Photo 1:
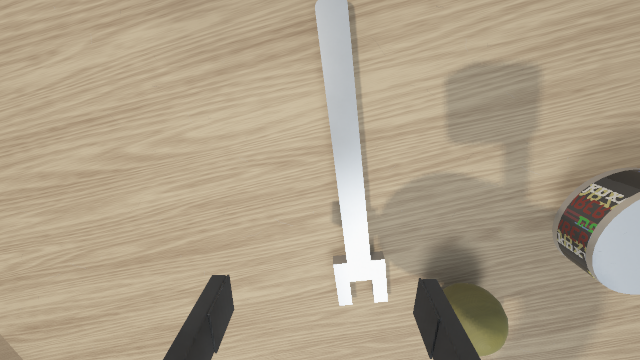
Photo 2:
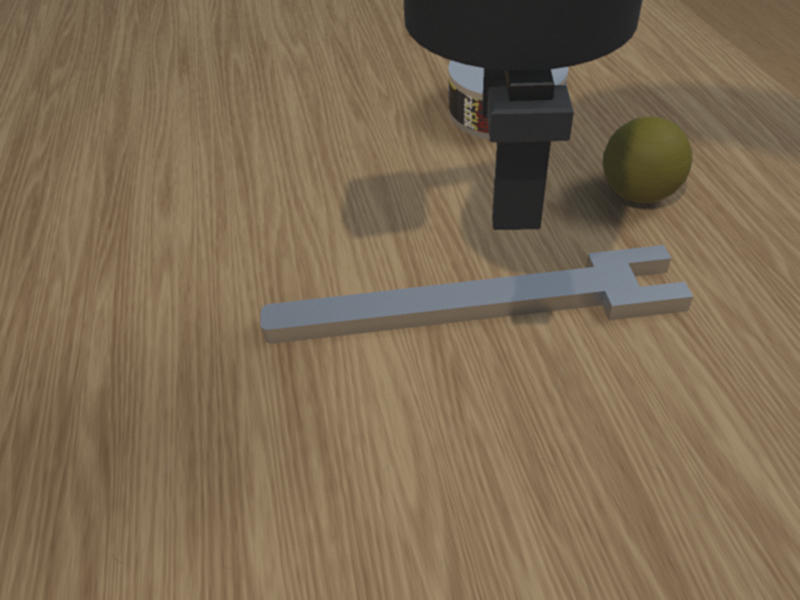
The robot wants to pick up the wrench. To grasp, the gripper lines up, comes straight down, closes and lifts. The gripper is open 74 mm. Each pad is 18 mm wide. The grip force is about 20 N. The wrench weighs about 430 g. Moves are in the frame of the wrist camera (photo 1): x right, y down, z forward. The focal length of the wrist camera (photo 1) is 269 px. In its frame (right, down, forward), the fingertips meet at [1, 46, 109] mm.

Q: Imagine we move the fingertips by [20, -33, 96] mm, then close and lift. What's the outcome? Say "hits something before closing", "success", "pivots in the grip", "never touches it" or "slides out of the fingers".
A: success

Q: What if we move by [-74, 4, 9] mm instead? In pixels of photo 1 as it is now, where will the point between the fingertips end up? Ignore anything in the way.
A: [153, 295]

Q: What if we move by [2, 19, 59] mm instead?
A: [324, 284]
